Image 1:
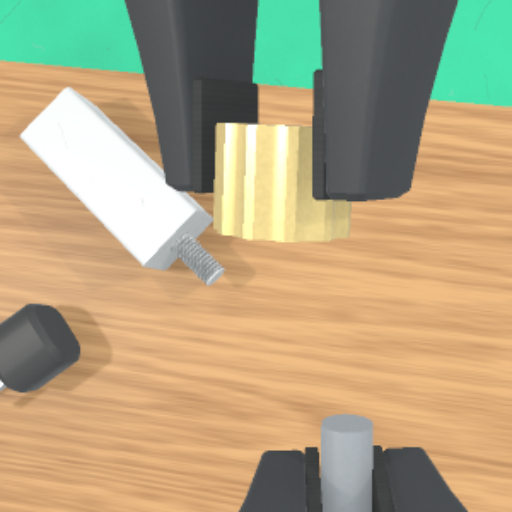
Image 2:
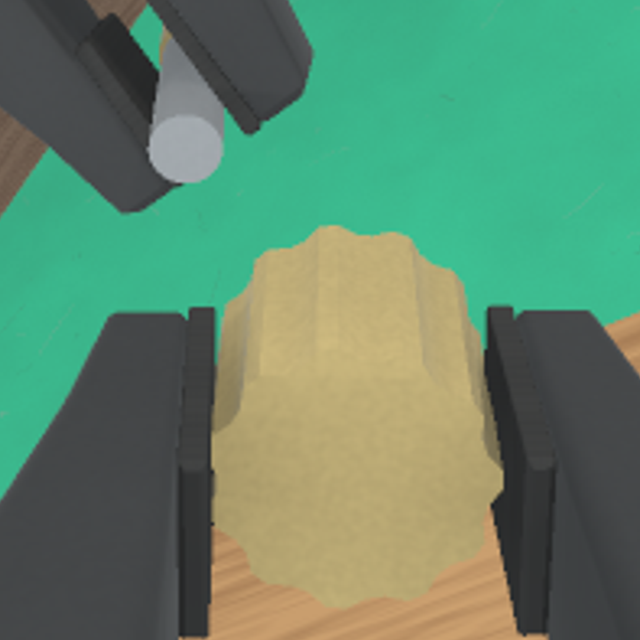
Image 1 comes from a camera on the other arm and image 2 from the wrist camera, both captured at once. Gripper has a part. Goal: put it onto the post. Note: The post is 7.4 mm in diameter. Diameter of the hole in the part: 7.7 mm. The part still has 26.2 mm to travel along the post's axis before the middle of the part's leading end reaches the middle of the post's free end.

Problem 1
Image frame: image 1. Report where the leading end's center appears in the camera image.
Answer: [282, 231]
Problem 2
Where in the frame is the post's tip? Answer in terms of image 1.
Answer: [347, 423]
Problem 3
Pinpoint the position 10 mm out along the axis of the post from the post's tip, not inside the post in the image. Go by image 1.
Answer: [348, 354]
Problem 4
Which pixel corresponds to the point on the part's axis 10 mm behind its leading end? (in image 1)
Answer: [284, 167]
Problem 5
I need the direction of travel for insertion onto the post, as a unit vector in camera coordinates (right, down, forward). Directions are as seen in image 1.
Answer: [-0.01, 1.00, 0.05]
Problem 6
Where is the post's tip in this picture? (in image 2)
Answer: [185, 149]
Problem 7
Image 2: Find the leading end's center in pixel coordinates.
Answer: [349, 342]
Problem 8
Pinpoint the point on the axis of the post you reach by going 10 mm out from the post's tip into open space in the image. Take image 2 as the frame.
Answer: [180, 201]
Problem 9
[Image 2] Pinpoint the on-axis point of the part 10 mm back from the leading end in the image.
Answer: [351, 421]
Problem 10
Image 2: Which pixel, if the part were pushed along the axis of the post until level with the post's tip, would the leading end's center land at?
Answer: [334, 183]
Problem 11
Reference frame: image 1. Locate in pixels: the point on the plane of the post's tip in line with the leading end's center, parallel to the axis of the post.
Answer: [281, 395]
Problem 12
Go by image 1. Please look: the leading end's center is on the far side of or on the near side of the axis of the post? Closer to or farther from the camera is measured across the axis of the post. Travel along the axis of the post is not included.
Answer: Far side
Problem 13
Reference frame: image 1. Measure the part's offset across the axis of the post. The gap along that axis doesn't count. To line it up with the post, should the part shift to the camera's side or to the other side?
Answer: the camera's side
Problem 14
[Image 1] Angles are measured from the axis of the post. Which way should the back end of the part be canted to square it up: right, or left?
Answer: It should be canted left.
